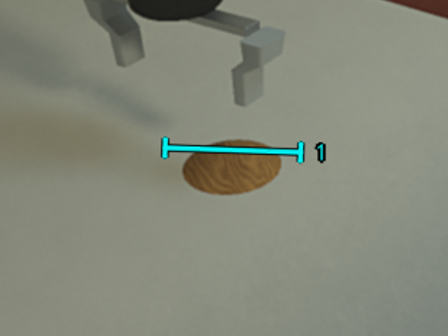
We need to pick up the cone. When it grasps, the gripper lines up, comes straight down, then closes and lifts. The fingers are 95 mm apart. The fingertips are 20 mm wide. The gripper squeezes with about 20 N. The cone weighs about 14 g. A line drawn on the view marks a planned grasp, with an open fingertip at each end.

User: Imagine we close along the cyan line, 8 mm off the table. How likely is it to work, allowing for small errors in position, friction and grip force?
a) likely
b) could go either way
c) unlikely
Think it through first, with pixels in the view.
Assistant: Open fingertips: (165, 147) and (300, 152)
Way in: clear.
The fingers overlap it by 9 mm from their tips.
They meet a corner or a slope.
That's too steep for friction to hold.
Answer: c
